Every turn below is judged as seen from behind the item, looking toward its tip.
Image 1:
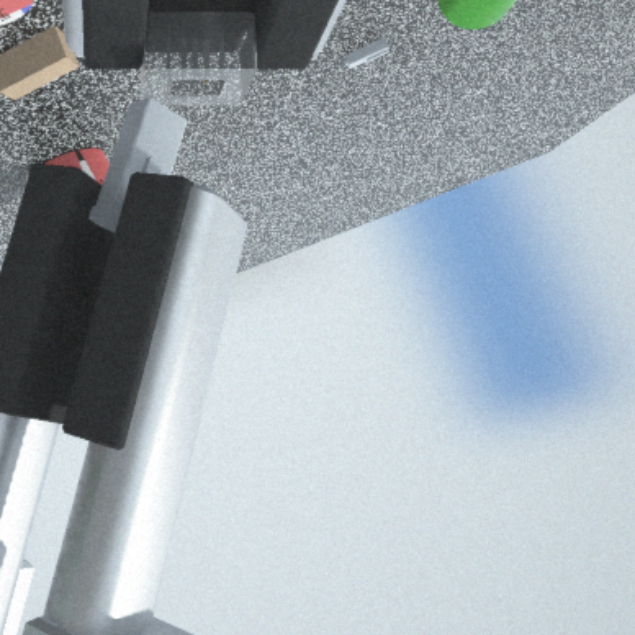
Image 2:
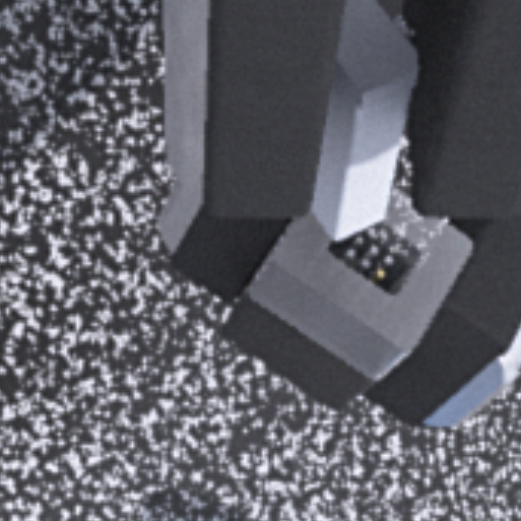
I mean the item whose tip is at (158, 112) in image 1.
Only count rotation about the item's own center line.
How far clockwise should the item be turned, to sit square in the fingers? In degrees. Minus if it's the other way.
29.3

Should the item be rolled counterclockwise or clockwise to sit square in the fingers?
Clockwise

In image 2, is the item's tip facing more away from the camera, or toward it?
Away
